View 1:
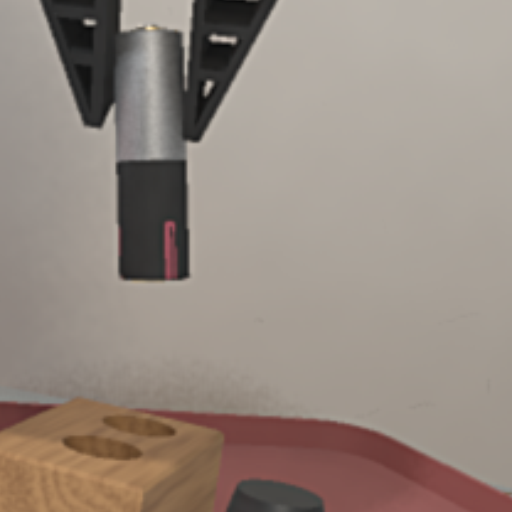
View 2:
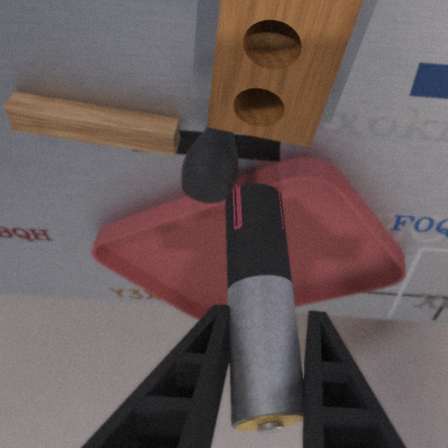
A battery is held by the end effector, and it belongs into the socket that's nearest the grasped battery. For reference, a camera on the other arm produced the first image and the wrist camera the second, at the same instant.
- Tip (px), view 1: [154, 279]
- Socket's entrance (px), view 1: [139, 426]
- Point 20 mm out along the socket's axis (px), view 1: [153, 327]
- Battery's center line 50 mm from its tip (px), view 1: [148, 32]
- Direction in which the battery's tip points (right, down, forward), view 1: [0.02, 1.00, -0.04]
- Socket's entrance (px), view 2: [258, 108]
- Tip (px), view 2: [253, 198]
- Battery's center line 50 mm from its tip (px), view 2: [270, 423]
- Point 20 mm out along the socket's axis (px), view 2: [250, 160]
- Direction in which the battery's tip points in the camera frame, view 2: [-0.13, -0.77, 0.63]
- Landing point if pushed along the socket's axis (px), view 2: [265, 120]
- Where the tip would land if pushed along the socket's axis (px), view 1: [134, 419]
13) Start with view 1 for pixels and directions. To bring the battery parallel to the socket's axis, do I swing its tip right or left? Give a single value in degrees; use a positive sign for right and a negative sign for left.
-10
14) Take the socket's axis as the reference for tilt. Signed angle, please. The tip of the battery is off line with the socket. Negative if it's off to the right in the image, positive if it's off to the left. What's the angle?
-10°
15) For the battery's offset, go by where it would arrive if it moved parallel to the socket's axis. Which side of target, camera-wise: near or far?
Far.
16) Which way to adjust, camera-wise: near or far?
Near.
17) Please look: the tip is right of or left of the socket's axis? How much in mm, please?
Left, 1 mm
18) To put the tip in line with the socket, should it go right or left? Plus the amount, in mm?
Right, 1 mm
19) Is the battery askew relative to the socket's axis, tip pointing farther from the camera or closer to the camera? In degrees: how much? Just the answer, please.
Closer, 4 degrees
